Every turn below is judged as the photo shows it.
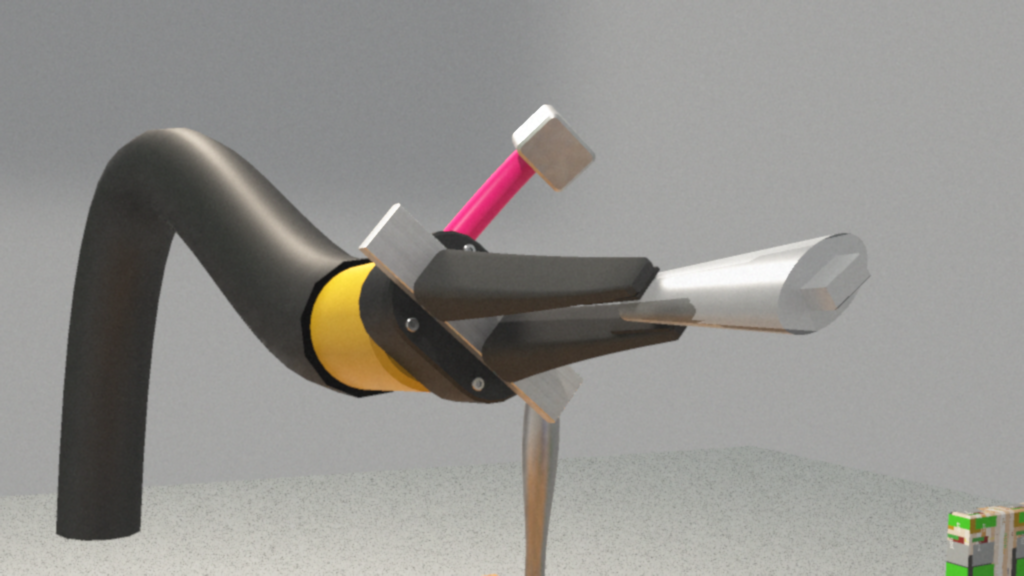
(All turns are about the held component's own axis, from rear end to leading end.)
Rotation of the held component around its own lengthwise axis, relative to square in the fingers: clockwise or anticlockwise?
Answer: clockwise
